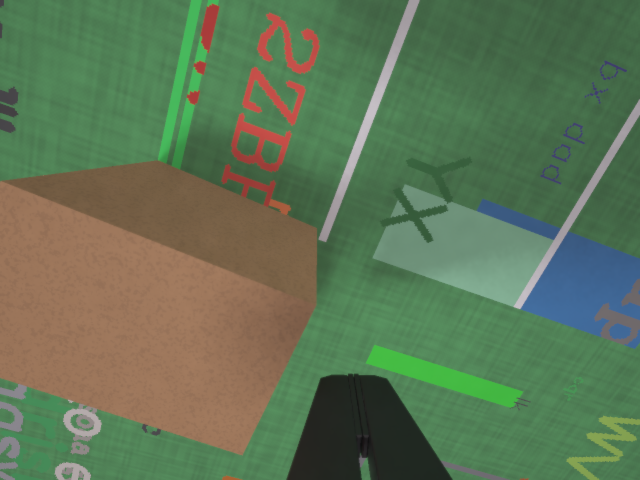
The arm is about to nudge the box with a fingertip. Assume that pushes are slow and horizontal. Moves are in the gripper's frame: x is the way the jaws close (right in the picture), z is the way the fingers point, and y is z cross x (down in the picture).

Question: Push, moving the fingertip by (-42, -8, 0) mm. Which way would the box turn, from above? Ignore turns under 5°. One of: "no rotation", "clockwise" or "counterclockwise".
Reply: clockwise

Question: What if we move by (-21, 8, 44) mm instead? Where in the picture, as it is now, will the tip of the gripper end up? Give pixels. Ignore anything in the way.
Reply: (288, 319)

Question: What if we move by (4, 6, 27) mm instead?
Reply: (355, 339)

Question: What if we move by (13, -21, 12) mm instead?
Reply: (399, 289)

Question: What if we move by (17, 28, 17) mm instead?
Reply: (395, 416)

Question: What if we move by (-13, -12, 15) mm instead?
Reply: (306, 312)

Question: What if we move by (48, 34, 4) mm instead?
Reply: (503, 464)
